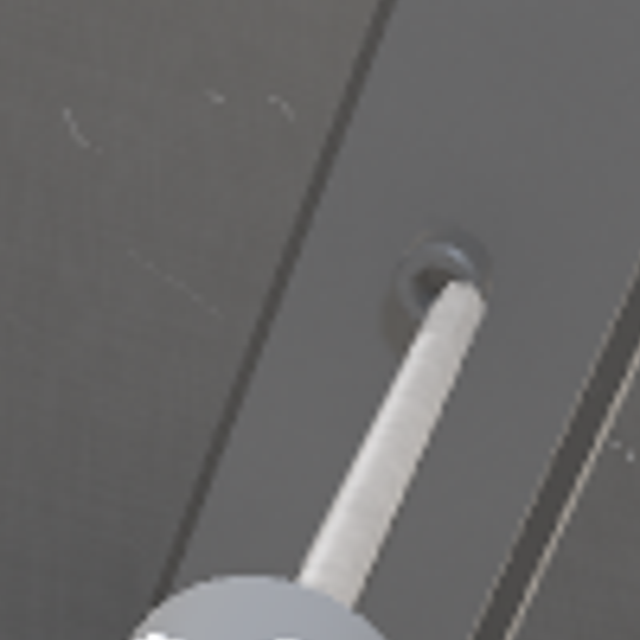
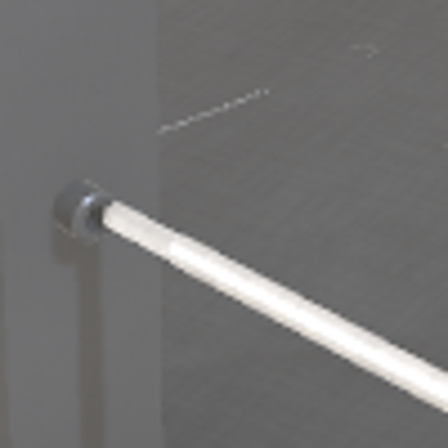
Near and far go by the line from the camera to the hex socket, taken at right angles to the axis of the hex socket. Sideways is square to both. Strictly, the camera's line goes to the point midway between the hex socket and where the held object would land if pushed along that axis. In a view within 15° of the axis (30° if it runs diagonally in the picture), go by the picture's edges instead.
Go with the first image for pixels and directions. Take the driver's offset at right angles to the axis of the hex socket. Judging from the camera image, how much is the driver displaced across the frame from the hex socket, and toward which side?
1.6 mm toward the right

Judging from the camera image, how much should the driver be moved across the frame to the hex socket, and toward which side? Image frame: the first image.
1.6 mm toward the left

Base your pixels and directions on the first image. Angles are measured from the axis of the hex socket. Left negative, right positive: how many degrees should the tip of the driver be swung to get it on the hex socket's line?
3.8°

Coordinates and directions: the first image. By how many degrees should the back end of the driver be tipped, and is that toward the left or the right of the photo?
3.8°, toward the left.

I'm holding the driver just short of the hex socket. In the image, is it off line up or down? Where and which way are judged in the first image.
down

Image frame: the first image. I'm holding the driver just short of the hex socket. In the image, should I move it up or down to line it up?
up
